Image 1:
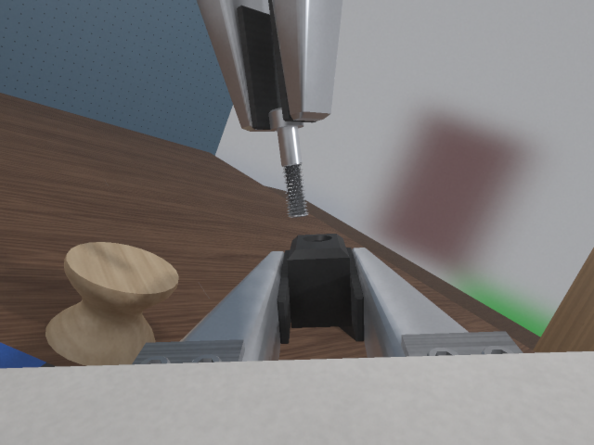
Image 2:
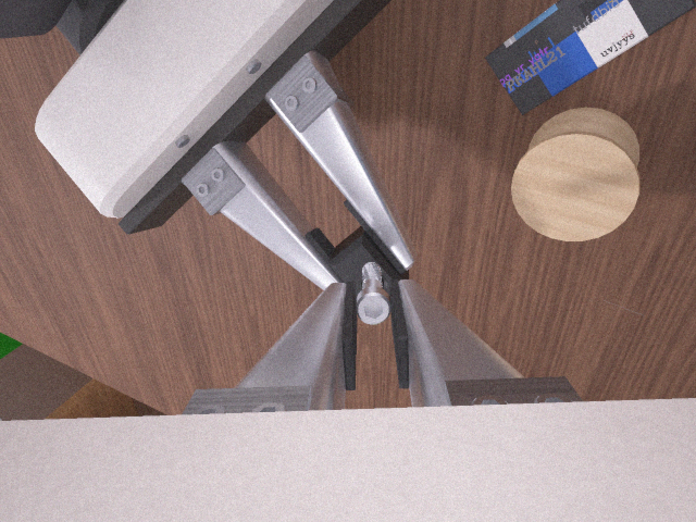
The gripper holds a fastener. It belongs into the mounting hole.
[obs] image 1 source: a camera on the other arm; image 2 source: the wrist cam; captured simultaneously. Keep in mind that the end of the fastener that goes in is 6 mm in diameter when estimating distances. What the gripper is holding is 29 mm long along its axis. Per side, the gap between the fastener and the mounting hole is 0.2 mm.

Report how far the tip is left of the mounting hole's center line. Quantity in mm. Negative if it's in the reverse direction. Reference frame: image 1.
5.2

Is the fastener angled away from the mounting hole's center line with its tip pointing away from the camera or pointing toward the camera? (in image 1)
toward

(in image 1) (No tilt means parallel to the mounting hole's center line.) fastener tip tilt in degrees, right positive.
4

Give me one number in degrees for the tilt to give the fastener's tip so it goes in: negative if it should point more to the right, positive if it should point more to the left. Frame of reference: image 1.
+4°

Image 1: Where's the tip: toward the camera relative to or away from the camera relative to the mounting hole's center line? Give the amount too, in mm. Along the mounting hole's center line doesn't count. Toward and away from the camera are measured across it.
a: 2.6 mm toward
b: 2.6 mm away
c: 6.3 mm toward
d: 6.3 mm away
c

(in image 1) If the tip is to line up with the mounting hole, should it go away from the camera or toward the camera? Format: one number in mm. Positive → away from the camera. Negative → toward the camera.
6.3
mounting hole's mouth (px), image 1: [317, 238]
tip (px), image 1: [298, 216]
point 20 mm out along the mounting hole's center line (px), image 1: [314, 171]
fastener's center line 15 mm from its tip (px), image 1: [291, 162]
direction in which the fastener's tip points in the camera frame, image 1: [0.12, 0.99, 0.10]
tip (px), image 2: [371, 270]
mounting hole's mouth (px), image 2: [374, 284]
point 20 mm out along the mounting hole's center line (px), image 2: [369, 309]
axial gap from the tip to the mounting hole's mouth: 7.9 mm
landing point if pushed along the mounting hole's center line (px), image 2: [373, 262]
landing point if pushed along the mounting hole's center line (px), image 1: [299, 243]

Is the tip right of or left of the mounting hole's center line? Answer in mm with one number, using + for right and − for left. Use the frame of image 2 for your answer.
-1.9

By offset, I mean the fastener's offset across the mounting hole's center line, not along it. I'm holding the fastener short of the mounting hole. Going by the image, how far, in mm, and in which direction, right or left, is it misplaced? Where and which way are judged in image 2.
1.9 mm, left
